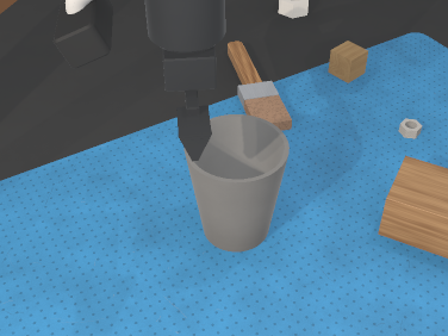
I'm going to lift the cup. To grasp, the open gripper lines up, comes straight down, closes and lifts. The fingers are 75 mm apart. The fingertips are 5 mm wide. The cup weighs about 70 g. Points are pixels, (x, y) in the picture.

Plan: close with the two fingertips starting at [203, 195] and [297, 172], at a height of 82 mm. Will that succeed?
No
